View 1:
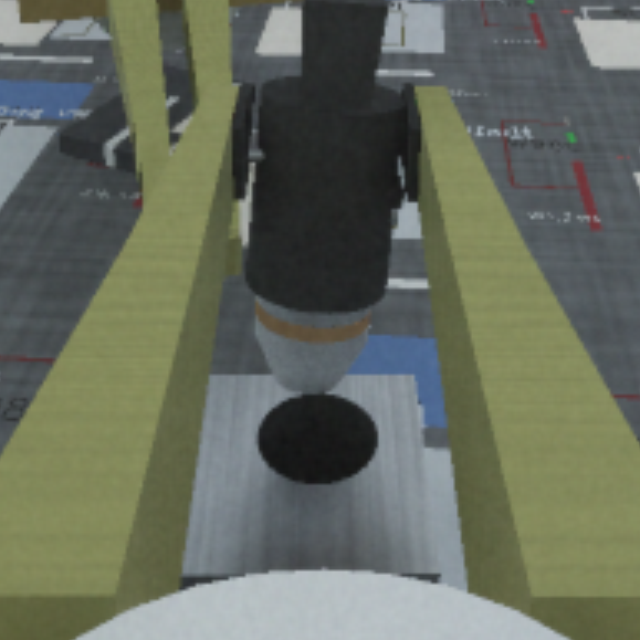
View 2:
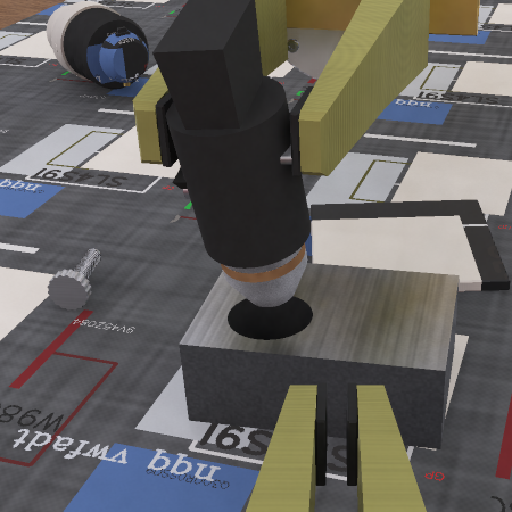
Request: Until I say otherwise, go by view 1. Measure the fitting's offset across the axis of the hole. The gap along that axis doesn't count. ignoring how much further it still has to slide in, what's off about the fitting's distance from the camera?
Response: it's too far

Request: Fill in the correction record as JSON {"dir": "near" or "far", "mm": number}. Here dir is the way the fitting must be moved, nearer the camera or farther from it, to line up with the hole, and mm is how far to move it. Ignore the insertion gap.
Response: {"dir": "near", "mm": 4}

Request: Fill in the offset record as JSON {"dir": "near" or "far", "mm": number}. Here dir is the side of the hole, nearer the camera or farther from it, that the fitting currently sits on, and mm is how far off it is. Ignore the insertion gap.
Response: {"dir": "far", "mm": 4}

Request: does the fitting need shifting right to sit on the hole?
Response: yes

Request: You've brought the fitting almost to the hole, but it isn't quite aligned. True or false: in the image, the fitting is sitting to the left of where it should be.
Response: True

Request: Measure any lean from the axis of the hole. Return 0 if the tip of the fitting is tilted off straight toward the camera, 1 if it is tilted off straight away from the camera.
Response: 0

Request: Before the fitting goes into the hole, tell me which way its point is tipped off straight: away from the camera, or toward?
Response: Toward

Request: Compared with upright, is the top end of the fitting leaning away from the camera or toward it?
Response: away

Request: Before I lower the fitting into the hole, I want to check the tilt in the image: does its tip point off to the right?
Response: No

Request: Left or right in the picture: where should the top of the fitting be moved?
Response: Left
